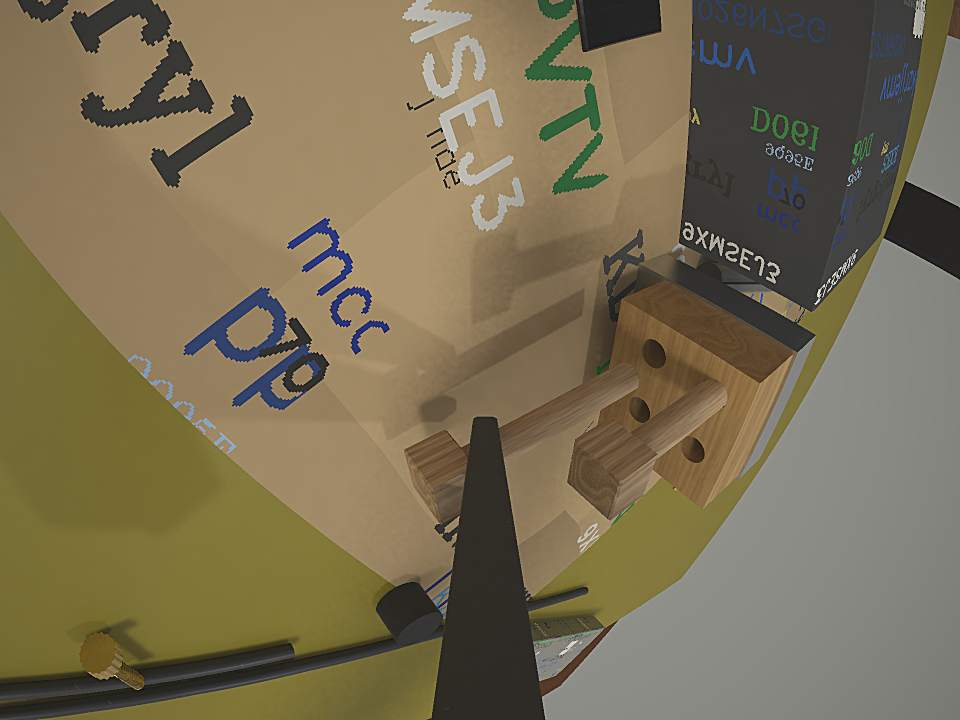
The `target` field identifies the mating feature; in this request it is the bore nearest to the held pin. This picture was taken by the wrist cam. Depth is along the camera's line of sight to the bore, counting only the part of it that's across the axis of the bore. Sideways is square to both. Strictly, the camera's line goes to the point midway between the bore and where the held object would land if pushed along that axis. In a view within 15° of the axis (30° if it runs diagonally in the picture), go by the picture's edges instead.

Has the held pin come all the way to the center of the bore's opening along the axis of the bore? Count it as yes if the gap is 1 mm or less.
No
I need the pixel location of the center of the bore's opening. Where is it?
(653, 353)
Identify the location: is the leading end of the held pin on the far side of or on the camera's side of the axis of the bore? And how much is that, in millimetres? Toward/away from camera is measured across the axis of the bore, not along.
Far side, 7 mm
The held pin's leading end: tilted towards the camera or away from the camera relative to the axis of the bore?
Towards
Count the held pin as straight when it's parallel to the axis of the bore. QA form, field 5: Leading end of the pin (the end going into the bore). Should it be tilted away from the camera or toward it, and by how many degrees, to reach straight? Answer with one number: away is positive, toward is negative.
6°
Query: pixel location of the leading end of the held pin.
(629, 375)
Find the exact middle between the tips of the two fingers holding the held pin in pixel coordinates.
(484, 445)
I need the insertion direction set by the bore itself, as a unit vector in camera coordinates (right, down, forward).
[0.81, -0.35, 0.47]
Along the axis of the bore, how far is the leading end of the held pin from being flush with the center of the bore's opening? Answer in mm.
8 mm
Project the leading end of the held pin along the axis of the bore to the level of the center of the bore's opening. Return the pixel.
(644, 366)
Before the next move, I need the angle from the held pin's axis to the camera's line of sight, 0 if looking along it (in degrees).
54°
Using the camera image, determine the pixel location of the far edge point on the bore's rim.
(644, 359)
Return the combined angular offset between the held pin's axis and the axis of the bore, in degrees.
6°
